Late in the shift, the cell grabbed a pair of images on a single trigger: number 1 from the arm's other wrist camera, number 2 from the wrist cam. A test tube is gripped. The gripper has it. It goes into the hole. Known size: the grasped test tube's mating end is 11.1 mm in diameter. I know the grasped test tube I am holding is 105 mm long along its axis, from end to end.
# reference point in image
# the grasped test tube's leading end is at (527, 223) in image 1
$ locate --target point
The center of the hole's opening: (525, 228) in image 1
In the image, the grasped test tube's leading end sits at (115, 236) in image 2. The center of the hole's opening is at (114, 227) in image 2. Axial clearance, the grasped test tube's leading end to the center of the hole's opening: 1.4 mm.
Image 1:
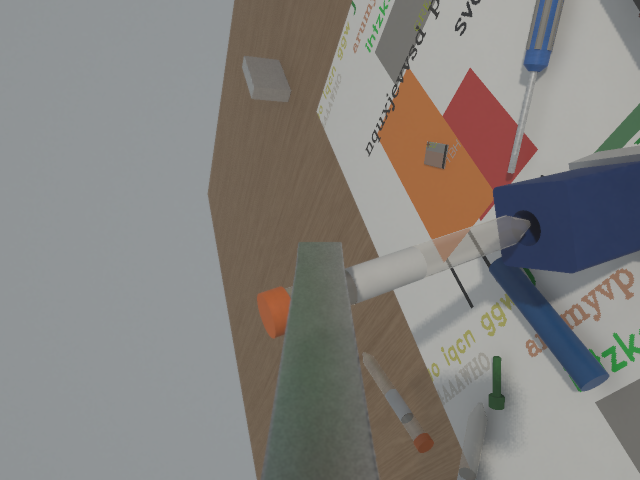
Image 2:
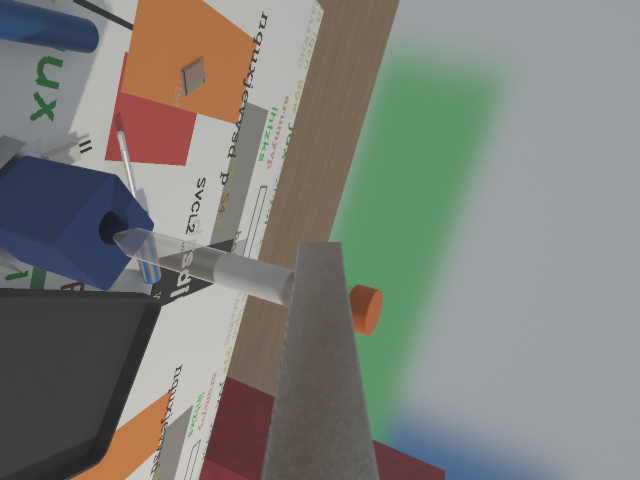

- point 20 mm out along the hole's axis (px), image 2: (154, 238)
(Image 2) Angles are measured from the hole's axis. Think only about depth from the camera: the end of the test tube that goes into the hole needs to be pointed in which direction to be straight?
Toward the camera
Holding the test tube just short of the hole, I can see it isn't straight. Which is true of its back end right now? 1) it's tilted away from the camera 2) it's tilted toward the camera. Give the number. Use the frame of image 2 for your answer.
2
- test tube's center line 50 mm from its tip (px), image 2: (219, 267)
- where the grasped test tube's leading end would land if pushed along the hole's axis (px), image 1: (530, 222)
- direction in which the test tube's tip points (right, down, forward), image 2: [-0.88, -0.21, 0.42]
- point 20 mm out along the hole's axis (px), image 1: (484, 239)
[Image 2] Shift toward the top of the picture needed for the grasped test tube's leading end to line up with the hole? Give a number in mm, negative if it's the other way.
3.3
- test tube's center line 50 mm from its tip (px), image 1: (420, 261)
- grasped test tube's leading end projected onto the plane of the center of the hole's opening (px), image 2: (113, 236)
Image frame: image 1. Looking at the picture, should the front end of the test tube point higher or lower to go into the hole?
lower
